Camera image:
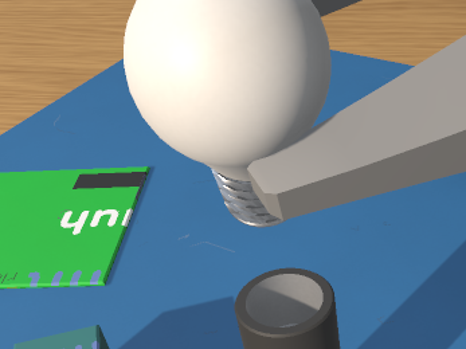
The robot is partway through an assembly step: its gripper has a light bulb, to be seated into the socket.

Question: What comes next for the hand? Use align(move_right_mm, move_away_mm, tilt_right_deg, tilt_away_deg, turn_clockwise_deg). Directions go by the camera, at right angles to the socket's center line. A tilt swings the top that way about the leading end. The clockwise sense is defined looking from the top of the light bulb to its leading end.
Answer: align(0.2, -0.7, 3, 21, 0)
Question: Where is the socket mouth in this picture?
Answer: [284, 299]
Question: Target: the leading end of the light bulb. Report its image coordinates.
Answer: [264, 193]
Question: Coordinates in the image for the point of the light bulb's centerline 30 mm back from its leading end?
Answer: [229, 64]
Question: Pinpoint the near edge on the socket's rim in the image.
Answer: [289, 326]
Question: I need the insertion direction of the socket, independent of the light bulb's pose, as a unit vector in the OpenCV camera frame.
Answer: [0.06, 0.70, 0.71]
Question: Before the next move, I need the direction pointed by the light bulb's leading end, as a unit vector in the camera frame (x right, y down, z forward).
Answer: [0.04, 0.39, 0.92]
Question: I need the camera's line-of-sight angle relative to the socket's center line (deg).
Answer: 47°
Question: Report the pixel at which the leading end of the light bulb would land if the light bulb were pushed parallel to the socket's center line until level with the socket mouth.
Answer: [283, 297]
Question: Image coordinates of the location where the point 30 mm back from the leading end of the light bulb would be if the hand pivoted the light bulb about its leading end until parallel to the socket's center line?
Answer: [233, 13]
